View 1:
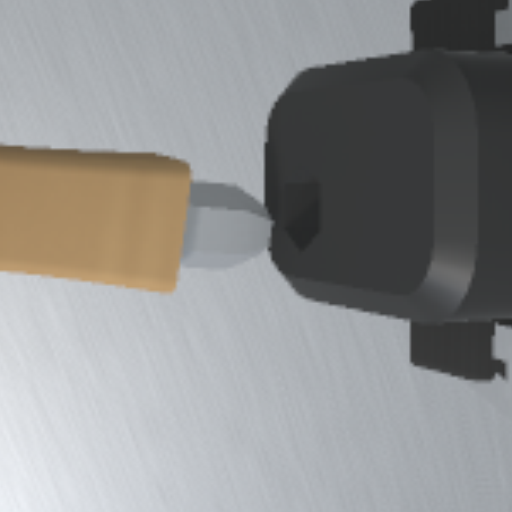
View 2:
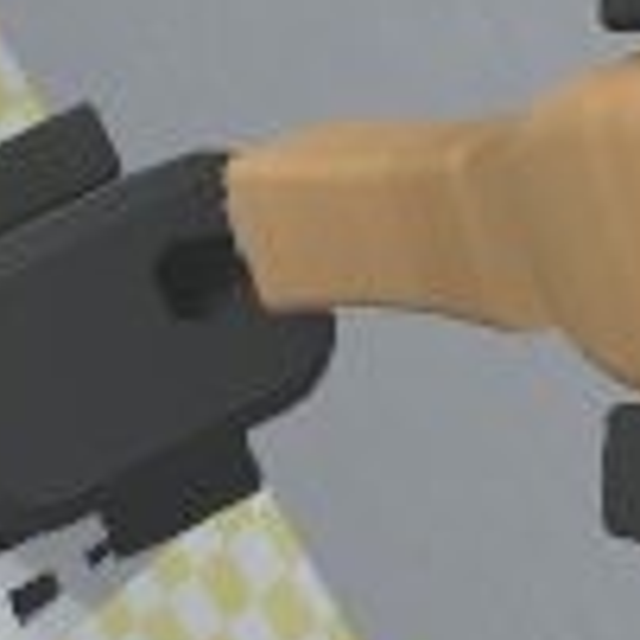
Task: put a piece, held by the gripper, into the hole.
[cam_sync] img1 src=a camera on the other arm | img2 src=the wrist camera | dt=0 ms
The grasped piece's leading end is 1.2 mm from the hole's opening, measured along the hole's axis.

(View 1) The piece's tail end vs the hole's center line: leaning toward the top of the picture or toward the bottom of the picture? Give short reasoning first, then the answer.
Tip at [261, 230]
20 mm back along its center line: [31, 209]
If it were straight, that would be at [31, 234]
The difference has a component of 25.4 px toward the top of the picture
At about 12.72 px/mm, that's 25.4 / 12.72 = 2.0 mm
Its tail end leans asin(2.0 / 20) = 6° that way, so its tip points toward the bottom of the picture
So: Up
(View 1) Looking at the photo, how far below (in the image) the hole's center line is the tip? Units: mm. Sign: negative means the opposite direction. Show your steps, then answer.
Tip at [261, 230], hole at [301, 206]
Gap along the axis ≈ 1.2 mm
Pushed straight in, it lands at [274, 230]
Its miss has a component of 23.3 px toward the bottom of the picture
Scale that way ≈ 12.2 px/mm
Offset = 23.3 / 12.2 = 1.9 mm
So: 1.9
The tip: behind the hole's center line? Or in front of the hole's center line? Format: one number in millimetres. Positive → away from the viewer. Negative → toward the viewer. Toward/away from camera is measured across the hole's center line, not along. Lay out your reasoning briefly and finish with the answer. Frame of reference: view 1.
View 1: tip at [261, 230], hole at [301, 206]
View 2: tip at [254, 214], hole at [201, 275]
Let g be the gap along the axis, d the offset away from view 1's camera, and s the offset downward in view 1
s ≈ 1.9 mm
In view 1 it looks 3.4 mm out along the axis: 0.89 g + 0.46 d = 3.4
In view 2 it looks 4.4 mm out along the axis: 0.34 g + 0.89 d - 0.29 s = 4.4
Solving: g = 1.2 mm, d = 5.1 mm
So: 5.1
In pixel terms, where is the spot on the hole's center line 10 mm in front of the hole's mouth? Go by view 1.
[187, 208]
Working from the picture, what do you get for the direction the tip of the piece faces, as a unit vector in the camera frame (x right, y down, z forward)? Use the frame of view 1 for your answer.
[0.97, 0.10, 0.20]
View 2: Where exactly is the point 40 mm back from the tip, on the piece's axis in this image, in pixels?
[558, 214]
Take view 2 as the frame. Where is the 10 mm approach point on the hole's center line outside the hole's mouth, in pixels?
[253, 265]
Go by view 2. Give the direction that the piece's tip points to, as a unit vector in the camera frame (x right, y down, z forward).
[-0.23, 0.01, 0.97]
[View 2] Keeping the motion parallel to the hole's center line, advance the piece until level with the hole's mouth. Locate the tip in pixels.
[248, 216]
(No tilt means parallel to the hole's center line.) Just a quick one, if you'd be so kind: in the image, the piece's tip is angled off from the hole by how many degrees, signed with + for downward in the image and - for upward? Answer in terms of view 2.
-5°
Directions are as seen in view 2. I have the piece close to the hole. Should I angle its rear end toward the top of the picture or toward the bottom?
Top
